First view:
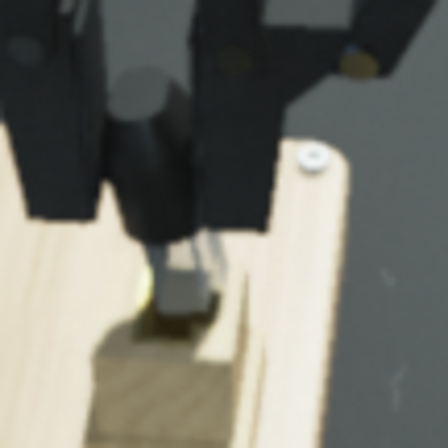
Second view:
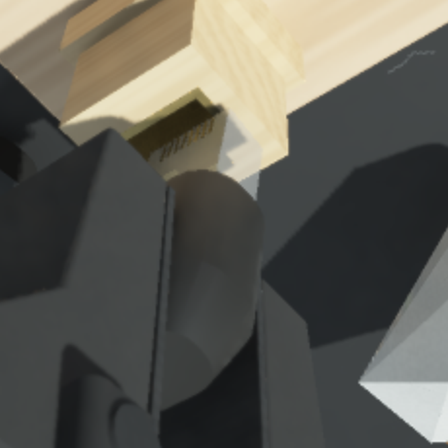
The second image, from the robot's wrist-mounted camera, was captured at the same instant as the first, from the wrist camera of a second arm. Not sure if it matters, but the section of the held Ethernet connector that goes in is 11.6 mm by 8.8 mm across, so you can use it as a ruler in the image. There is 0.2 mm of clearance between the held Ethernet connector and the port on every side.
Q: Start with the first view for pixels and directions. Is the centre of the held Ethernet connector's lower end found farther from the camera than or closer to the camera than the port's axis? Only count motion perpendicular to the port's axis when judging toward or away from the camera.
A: Farther
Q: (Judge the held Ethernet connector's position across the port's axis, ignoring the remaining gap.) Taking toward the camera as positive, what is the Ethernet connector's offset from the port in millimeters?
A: -2.7 mm
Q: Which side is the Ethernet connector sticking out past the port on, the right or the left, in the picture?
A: right
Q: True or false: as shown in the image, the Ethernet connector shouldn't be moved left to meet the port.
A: False
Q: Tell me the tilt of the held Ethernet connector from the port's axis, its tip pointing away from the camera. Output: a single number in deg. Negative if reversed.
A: -1.2
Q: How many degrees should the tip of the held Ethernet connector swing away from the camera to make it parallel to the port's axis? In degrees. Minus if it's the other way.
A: 1.2
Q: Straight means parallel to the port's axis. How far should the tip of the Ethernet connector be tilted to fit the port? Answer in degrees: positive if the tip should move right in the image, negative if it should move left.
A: -7.8°
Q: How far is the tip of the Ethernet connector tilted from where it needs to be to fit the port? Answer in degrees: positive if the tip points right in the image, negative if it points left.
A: +7.8°
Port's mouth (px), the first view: [169, 306]
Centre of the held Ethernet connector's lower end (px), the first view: [189, 282]
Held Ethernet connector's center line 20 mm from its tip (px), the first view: [161, 179]
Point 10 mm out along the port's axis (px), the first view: [166, 256]
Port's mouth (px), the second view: [174, 140]
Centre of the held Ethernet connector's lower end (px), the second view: [206, 149]
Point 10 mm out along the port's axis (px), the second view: [168, 196]
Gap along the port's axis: 1.7 mm
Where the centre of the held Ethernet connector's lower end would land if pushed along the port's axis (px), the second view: [207, 141]
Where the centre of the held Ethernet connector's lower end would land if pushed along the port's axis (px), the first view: [189, 290]
